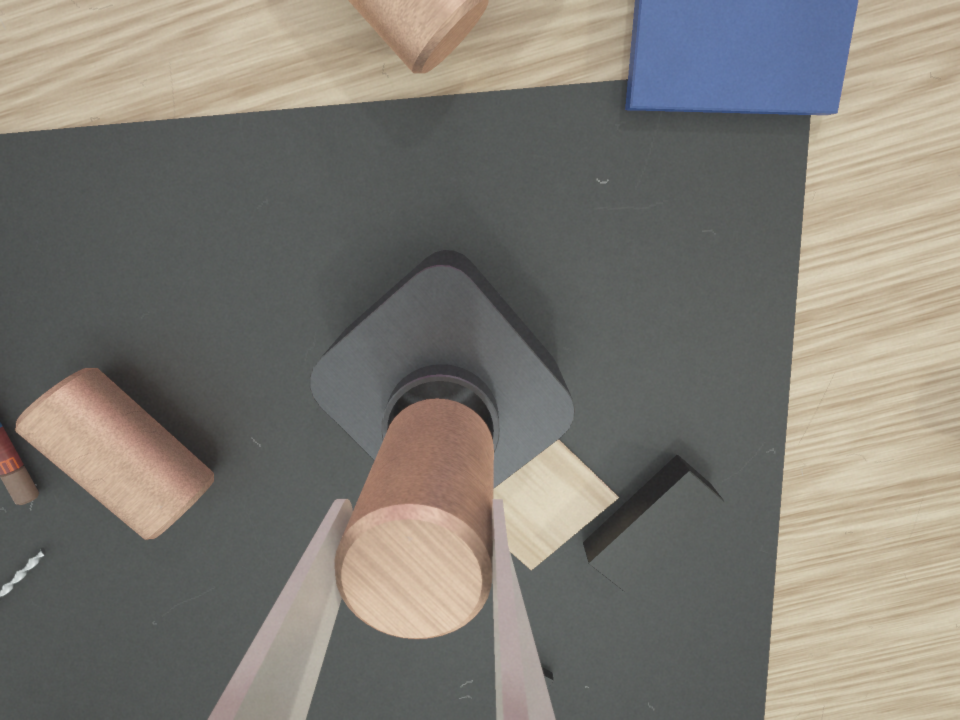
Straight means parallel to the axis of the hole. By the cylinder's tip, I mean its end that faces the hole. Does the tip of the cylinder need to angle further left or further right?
Further left

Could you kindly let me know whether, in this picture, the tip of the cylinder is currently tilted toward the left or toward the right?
The tip is tilted toward the right.

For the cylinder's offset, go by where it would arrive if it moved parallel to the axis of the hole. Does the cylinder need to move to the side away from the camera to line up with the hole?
No
